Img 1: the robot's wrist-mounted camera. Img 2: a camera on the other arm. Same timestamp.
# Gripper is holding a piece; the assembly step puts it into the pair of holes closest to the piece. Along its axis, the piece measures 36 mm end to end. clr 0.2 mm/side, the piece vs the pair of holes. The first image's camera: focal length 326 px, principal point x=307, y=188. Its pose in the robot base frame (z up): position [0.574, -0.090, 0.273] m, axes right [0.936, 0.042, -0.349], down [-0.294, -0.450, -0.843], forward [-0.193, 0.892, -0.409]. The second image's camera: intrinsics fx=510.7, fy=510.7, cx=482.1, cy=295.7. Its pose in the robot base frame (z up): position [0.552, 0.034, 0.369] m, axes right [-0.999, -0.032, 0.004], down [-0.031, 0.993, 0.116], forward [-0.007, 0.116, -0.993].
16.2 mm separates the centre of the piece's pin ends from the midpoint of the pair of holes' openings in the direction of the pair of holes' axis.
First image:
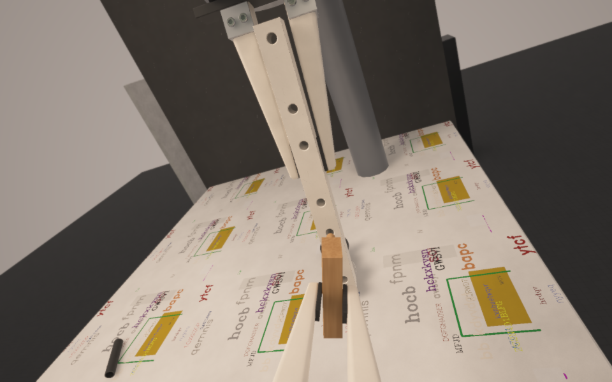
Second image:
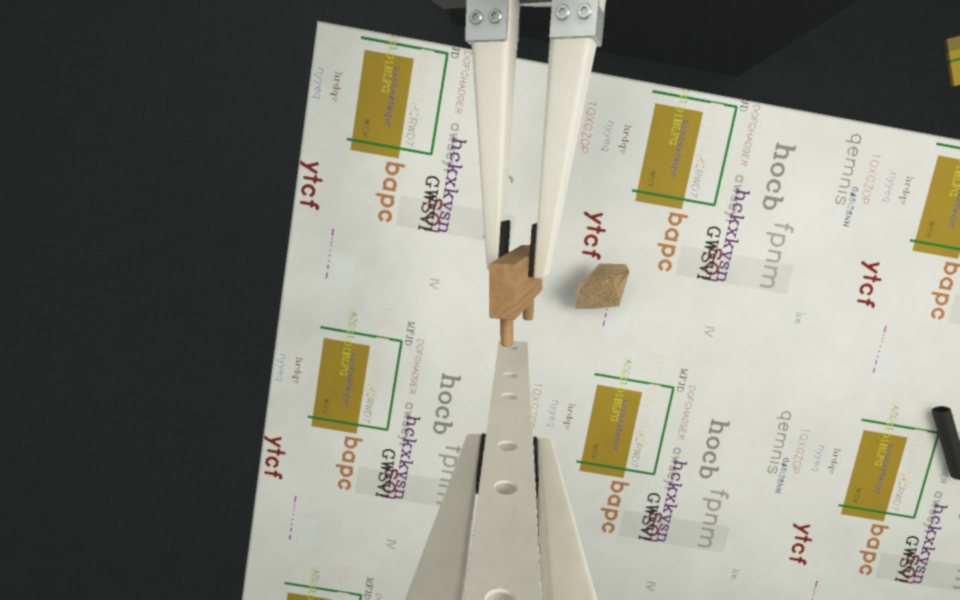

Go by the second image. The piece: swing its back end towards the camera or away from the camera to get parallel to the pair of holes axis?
Away

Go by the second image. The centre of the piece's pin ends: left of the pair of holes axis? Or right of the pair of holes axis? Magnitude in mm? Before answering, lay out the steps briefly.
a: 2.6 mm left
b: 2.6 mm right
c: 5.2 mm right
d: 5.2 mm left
Leading end at x=518, y=331, pair of holes at x=511, y=360
Gap along the axis ≈ 16.2 mm
Pushed straight in, it lands at x=516, y=365
Its miss has a component of 5.5 px right
Scale that way ≈ 2.15 px/mm
Offset = 5.5 / 2.15 = 2.6 mm
=> b

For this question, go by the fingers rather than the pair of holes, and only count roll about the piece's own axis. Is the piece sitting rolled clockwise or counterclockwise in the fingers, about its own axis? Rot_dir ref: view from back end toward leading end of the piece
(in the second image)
Counterclockwise

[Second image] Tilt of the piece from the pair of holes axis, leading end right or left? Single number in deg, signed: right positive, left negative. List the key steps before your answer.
Leading end at x=518, y=331
30 mm back along its center line: x=518, y=266
If it were straight, that would be at x=521, y=266
The difference has a component of 2.9 px left
At about 2.27 px/mm, that's 2.9 / 2.27 = 1.3 mm
Its back end leans asin(1.3 / 30) = 2° that way, so its leading end points right
=> +2

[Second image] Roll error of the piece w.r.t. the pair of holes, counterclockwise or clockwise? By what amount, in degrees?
14° clockwise

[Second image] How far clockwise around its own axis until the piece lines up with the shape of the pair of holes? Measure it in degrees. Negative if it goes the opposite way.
-14

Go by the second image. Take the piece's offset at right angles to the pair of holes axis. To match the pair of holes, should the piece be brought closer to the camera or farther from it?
Farther

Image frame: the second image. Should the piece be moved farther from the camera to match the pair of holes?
Yes
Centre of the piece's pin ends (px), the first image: x=331, y=264
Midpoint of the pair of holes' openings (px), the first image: x=337, y=257
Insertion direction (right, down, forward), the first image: [0.08, -0.37, 0.93]
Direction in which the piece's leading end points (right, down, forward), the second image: [0.01, 0.97, 0.24]
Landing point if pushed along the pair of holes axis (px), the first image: x=331, y=250
